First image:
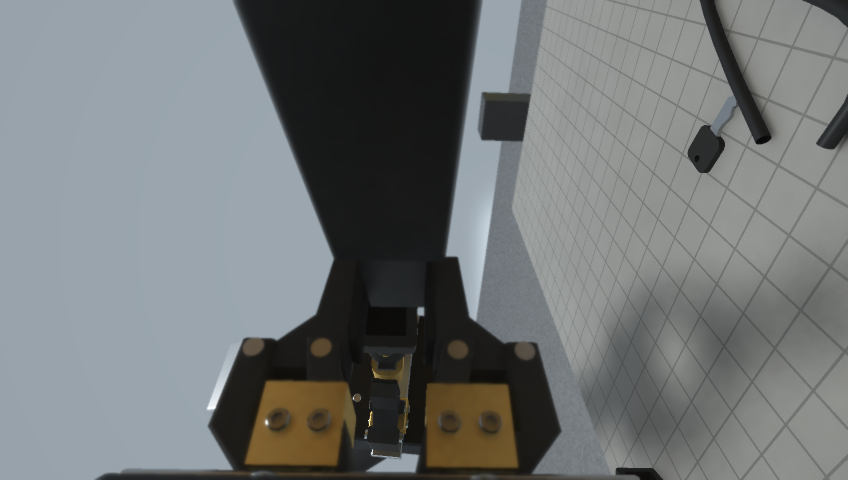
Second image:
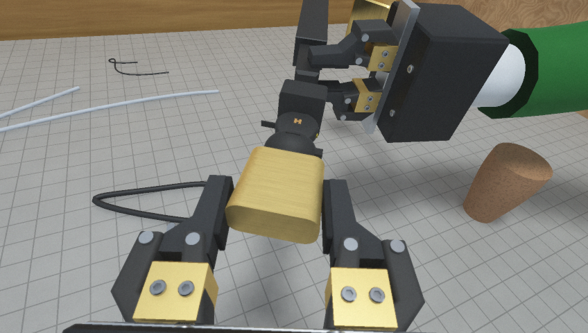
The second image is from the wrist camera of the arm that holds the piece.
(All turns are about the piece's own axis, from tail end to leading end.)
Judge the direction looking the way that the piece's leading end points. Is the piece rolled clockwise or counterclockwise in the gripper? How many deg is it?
clockwise, 4.9°
